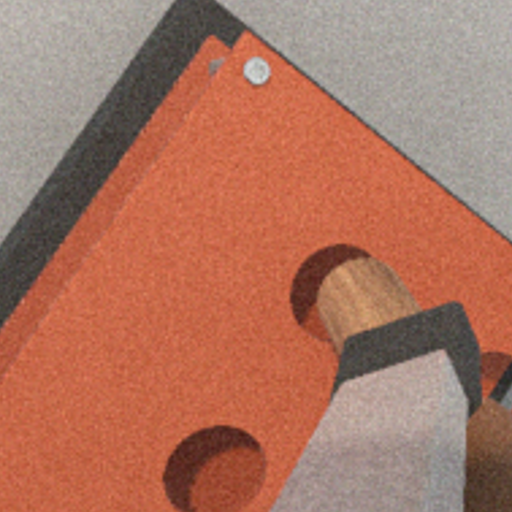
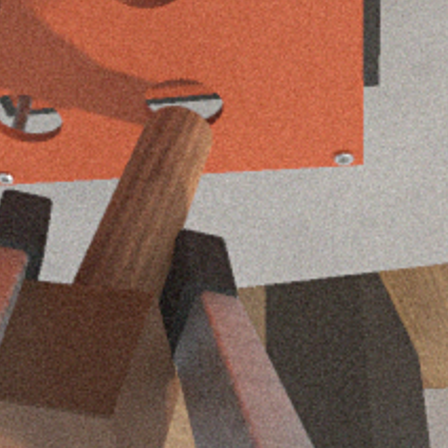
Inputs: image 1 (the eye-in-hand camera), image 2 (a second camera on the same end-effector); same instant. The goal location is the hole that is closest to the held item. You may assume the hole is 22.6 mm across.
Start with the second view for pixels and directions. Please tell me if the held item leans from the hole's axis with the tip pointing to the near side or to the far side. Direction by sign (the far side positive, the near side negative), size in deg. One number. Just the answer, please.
12
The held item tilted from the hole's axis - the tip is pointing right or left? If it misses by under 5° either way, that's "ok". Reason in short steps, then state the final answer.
Tip at x=178, y=133
50 mm back along its center line: x=125, y=267
If it were straight, that would be at x=163, y=300
The difference has a component of 40.2 px left
At about 4.34 px/mm, that's 40.2 / 4.34 = 9.3 mm
Its back end leans asin(9.3 / 50) = 11° that way, so its tip points right
=> Right
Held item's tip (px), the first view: x=360, y=297
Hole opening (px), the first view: x=339, y=294
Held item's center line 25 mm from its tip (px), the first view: x=397, y=359
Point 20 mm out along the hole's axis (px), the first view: x=371, y=315
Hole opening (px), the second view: x=182, y=106
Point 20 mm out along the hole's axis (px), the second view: x=177, y=163
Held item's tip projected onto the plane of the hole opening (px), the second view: x=180, y=110
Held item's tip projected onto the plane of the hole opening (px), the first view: x=347, y=289
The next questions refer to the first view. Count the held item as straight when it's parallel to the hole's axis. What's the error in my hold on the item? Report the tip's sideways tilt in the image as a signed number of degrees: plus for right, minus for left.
3°
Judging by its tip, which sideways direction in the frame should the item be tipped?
Left
